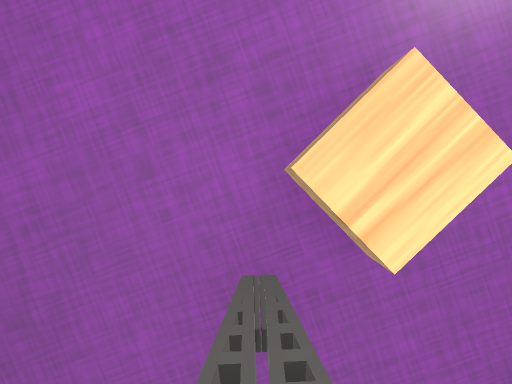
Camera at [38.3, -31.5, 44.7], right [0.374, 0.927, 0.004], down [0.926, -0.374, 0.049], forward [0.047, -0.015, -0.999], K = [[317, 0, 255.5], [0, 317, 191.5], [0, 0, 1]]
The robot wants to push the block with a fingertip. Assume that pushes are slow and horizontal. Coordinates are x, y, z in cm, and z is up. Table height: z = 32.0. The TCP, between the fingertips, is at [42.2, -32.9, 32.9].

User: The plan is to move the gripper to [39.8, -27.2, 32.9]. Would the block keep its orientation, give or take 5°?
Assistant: Yes.

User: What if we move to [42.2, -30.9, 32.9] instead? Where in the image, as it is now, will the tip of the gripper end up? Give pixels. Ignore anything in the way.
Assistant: [308, 266]

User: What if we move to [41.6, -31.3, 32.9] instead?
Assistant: [291, 256]
